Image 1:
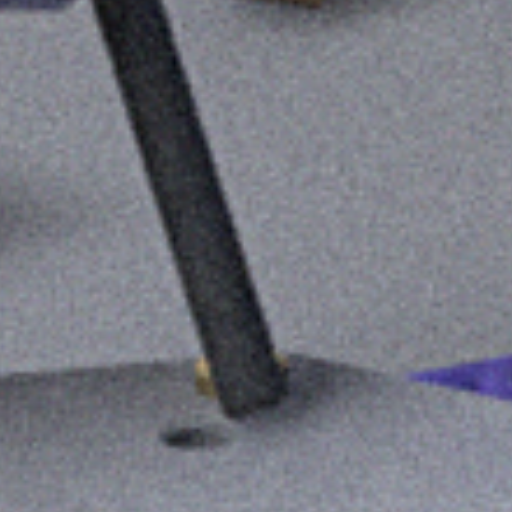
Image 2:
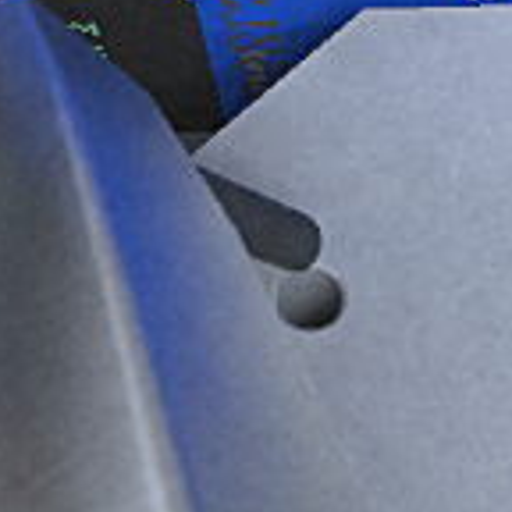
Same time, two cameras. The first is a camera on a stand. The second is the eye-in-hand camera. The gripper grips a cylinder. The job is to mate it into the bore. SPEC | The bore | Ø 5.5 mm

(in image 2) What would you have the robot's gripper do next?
Tilt the cylinder's back end 26° right and 10° away from the camera, pivoting on its lower end. Move the cylinder 4.2 mm toward the camera. Then guide it straight in.
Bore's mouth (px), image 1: [202, 433]
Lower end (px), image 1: [258, 410]
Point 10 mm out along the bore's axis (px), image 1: [199, 301]
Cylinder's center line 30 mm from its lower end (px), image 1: [133, 23]
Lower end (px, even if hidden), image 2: [298, 243]
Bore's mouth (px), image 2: [309, 295]
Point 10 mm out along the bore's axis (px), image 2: [295, 235]
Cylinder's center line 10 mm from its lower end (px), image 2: [235, 216]
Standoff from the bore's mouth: 1.1 mm
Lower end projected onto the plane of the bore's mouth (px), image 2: [299, 250]
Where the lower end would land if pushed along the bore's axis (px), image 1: [258, 425]
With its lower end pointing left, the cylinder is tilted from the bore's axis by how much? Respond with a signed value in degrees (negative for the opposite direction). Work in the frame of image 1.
-16
